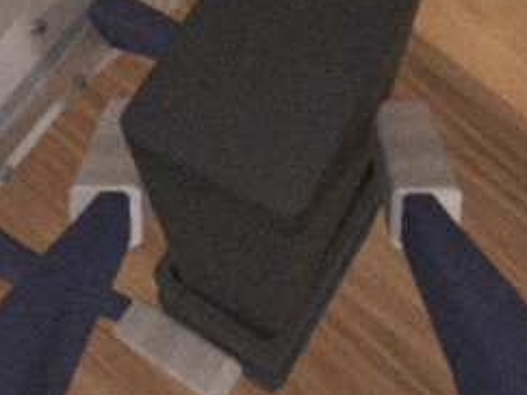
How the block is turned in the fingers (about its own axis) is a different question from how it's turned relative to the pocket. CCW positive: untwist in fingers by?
+27°

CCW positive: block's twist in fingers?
-27°

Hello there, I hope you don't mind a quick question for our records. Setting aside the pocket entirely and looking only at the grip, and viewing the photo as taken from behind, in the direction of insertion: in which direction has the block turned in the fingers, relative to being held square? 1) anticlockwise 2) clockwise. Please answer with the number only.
2

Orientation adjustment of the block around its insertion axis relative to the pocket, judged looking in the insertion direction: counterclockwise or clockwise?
clockwise

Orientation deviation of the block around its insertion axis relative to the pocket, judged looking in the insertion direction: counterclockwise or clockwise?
counterclockwise

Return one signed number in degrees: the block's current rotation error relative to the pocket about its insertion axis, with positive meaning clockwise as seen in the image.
-4
